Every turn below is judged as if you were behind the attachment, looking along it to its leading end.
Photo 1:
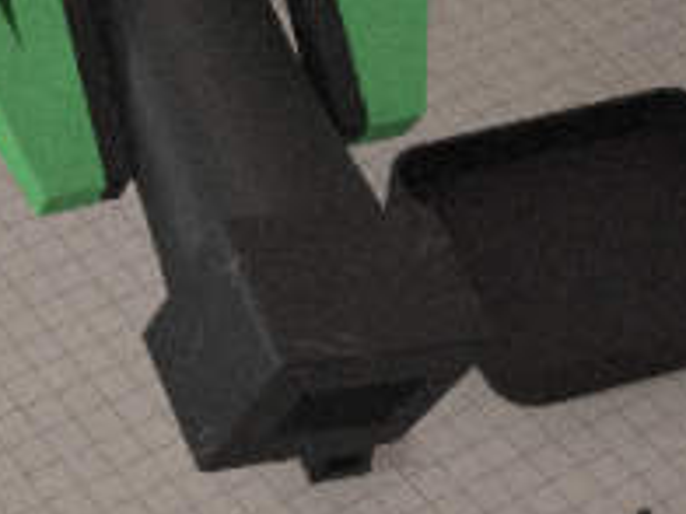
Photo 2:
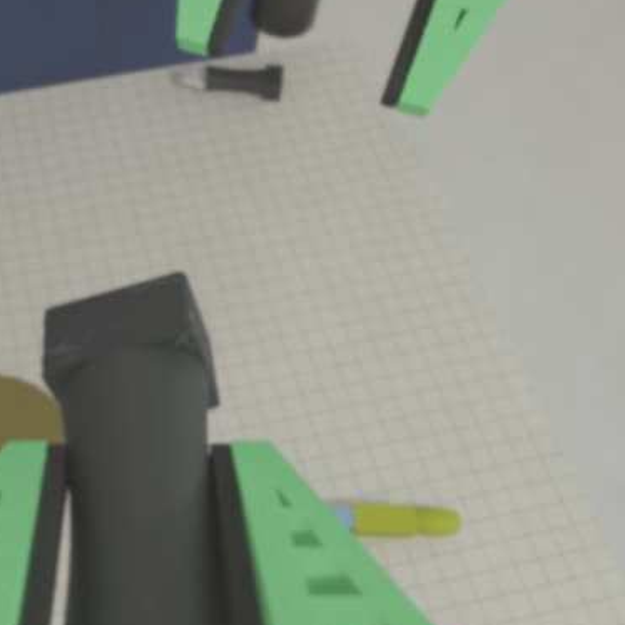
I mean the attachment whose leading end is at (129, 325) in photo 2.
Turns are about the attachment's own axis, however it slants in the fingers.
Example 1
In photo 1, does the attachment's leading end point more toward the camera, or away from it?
Toward
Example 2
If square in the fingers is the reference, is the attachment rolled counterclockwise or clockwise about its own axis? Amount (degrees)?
Counterclockwise, 18 degrees
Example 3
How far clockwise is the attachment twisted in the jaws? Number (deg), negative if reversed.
-18
